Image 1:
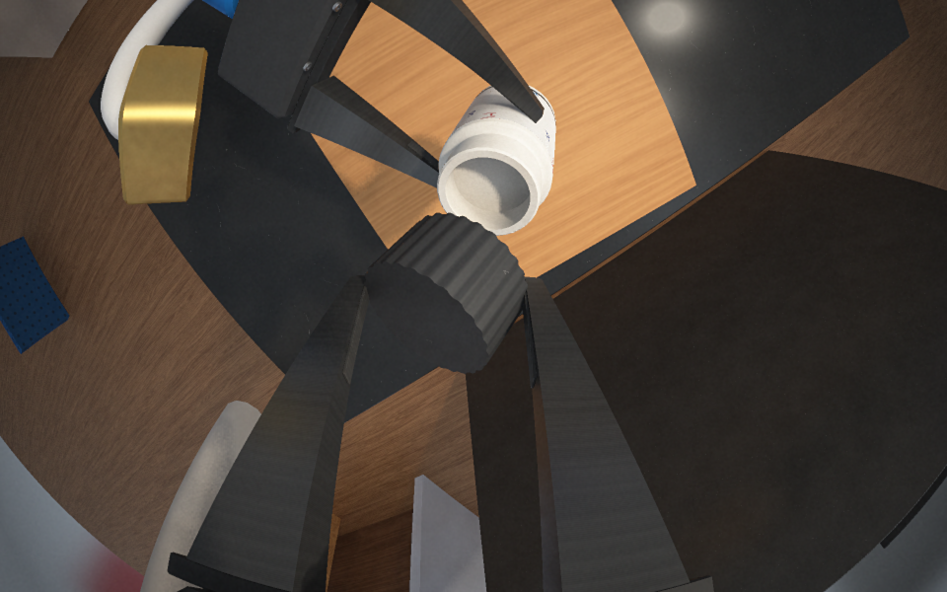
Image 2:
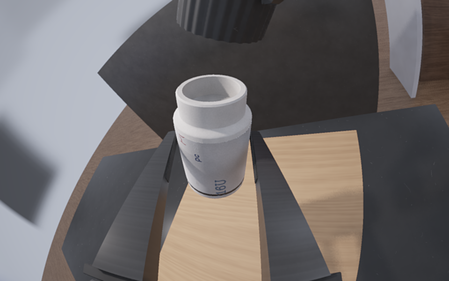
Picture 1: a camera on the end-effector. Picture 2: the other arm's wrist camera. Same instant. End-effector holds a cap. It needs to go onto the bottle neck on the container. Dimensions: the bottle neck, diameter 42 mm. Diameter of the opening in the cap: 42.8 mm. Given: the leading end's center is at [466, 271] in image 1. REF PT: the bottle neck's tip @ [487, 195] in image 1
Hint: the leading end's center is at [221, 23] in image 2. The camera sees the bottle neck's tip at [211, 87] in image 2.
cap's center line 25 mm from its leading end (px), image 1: [423, 321]
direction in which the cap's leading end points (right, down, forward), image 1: [0.51, -0.65, 0.56]
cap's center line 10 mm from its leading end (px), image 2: [225, 6]
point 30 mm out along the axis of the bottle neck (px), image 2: [209, 36]
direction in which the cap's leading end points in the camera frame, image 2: [-0.22, 0.53, 0.82]
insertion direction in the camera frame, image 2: [0.00, 0.74, 0.67]
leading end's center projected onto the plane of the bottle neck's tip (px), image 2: [221, 84]
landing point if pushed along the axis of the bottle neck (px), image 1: [485, 210]

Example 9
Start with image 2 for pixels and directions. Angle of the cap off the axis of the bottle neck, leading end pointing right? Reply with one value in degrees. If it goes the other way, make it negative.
-12

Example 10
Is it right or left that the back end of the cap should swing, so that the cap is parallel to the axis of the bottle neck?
left

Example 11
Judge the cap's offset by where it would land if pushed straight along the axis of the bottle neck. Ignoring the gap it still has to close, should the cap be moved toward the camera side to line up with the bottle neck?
Yes

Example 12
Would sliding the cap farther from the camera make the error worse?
Yes

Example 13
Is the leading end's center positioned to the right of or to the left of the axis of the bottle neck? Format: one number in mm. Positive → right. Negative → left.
6

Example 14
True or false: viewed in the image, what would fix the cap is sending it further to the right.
False

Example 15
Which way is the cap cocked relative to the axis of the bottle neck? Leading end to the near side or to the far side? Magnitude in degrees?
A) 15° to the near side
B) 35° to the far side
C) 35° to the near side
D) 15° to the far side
D

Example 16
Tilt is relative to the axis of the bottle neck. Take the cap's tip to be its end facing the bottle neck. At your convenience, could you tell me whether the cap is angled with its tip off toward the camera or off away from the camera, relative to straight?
Away
